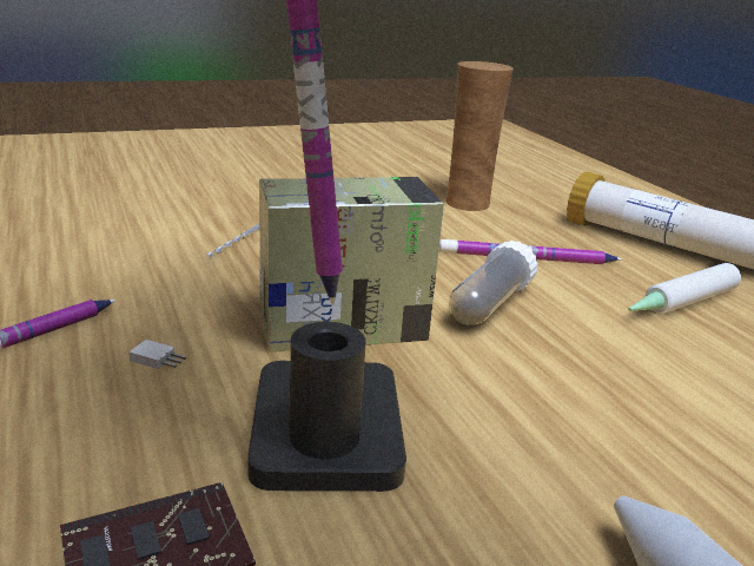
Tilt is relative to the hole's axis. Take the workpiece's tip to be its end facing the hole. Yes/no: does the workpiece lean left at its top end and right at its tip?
yes

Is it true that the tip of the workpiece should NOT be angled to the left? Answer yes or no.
no

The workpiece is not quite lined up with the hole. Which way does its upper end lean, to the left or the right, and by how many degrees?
To the left, 8°

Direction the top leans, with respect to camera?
Away from the camera.

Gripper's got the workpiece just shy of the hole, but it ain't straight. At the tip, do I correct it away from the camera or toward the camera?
Away

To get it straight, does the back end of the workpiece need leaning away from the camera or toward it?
Toward the camera

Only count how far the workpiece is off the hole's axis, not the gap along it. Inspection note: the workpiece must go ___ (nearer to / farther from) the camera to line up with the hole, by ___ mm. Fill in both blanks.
Farther from, 5.4 mm

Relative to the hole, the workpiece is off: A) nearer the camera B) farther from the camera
A

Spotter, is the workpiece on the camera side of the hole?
Yes

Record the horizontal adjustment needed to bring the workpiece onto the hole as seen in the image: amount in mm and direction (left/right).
0.9 mm left

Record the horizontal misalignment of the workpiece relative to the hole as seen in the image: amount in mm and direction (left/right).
0.9 mm right

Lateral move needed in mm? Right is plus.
-0.9 mm
